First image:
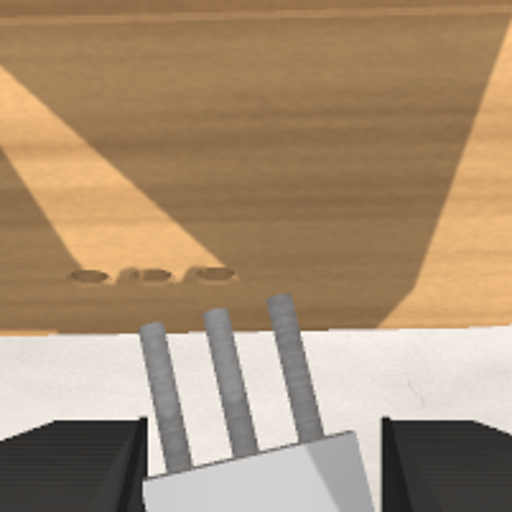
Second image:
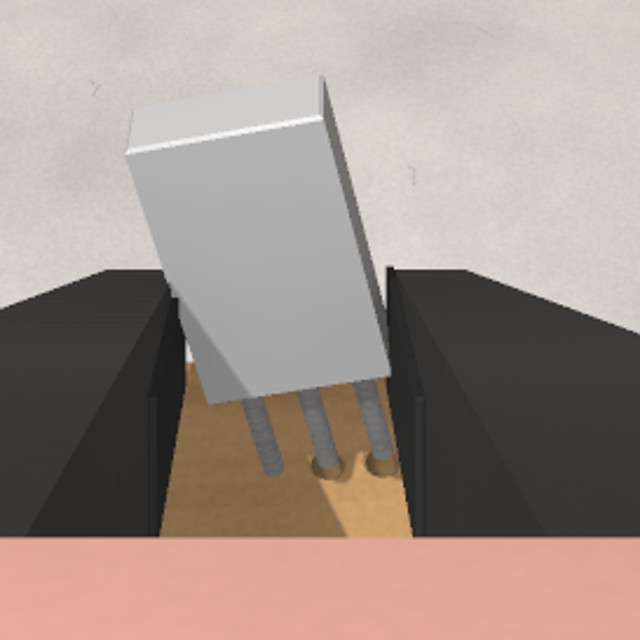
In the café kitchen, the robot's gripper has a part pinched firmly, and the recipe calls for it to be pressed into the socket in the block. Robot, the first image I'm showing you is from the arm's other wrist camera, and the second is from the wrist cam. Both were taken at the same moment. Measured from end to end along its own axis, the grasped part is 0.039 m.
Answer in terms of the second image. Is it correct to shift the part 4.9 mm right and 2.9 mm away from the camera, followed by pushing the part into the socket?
Not yet. Tilt the part's tail end 14° right and 8° towards the camera, pivoting on its tip. Twist it 3° counterclockwise, as seen from its tail end. Then make that move, and slide it straight in.
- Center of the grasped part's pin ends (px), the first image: [215, 311]
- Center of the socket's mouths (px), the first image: [152, 277]
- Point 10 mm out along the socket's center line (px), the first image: [148, 399]
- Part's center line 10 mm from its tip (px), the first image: [243, 440]
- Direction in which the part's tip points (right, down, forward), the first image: [-0.22, -0.88, 0.42]
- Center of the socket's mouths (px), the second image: [381, 460]
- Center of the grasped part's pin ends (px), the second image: [328, 459]
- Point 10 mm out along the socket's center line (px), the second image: [385, 394]
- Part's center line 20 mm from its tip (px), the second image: [278, 293]
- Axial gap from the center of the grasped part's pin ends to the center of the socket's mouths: 3.9 mm
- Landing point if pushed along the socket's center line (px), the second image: [327, 484]
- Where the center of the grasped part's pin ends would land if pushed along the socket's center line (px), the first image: [215, 264]
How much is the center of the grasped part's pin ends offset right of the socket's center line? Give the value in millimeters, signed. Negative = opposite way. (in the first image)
5.0
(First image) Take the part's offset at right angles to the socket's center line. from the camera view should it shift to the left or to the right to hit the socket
to the left
